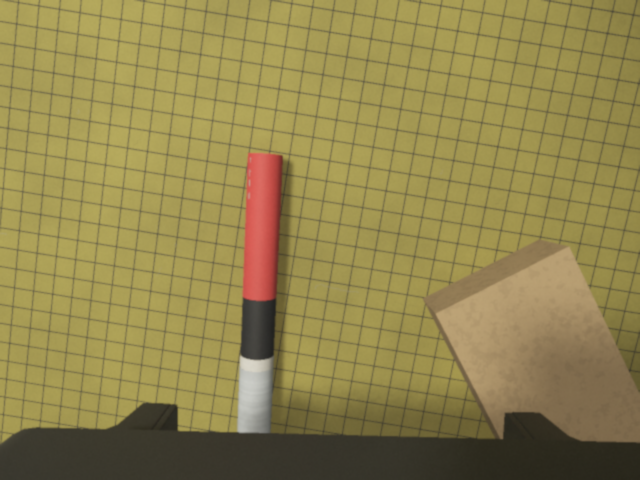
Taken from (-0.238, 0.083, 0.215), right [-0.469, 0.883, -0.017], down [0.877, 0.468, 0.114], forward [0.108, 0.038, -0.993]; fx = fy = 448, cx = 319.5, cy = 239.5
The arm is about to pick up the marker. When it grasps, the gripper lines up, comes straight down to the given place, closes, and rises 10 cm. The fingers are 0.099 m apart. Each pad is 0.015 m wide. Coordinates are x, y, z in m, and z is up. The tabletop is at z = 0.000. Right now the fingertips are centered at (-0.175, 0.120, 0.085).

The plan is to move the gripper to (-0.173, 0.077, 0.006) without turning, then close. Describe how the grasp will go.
It's held firmly, and lifts cleanly.
